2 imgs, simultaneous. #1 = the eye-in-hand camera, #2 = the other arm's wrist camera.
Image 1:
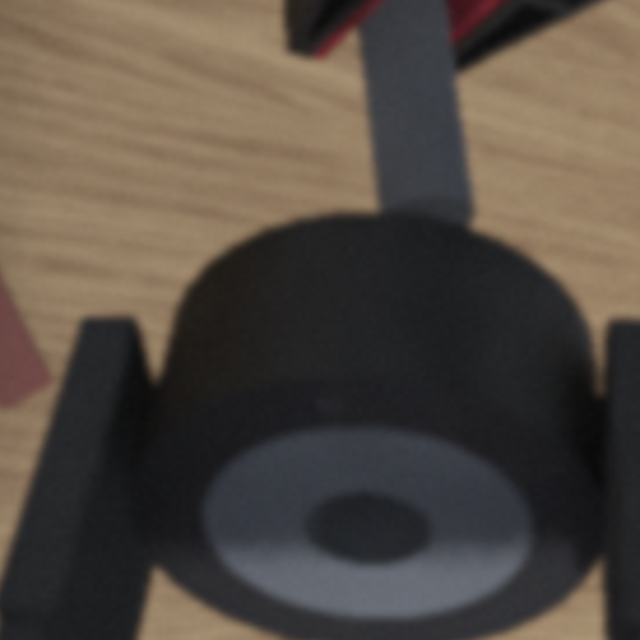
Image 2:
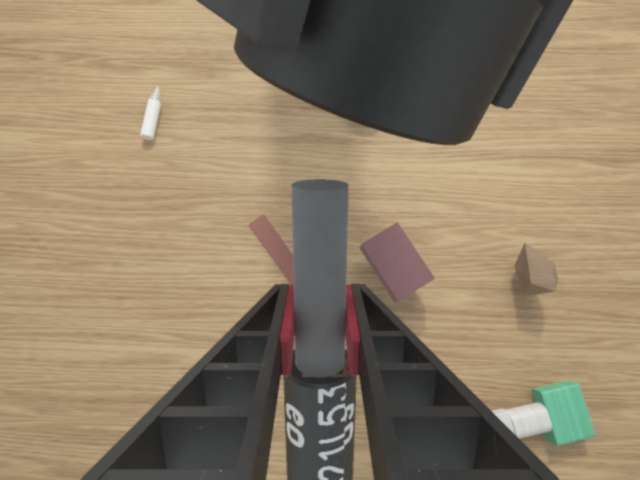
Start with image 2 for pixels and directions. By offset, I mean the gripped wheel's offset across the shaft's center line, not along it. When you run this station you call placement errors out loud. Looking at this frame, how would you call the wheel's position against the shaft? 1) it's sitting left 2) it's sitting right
2
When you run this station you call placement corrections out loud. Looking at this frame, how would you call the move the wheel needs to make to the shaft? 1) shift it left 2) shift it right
1
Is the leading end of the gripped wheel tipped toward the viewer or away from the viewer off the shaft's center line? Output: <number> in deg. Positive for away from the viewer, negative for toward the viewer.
12
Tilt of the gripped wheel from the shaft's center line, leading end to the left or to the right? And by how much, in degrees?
left, 19°
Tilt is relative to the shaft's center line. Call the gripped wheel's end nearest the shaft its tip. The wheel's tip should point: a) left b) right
b
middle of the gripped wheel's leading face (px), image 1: [383, 360]
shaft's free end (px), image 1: [427, 219]
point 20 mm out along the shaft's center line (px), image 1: [453, 412]
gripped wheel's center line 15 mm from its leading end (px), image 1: [371, 494]
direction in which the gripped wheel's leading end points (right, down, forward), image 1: [0.03, -0.68, 0.73]
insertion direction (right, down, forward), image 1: [-0.13, -0.89, 0.44]
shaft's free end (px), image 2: [320, 184]
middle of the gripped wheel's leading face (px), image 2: [354, 92]
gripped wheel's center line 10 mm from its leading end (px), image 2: [379, 25]
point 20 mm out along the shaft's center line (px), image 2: [320, 54]
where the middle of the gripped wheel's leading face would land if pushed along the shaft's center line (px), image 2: [352, 182]
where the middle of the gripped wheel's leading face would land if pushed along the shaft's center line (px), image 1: [368, 220]
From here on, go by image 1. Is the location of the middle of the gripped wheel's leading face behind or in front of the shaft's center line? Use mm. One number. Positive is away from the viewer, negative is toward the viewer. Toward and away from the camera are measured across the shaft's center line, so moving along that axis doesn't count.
-1.5
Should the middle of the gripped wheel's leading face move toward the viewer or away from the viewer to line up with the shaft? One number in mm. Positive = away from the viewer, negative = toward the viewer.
1.5
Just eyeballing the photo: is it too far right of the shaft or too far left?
It's too far left.
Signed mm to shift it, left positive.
-5.8 mm
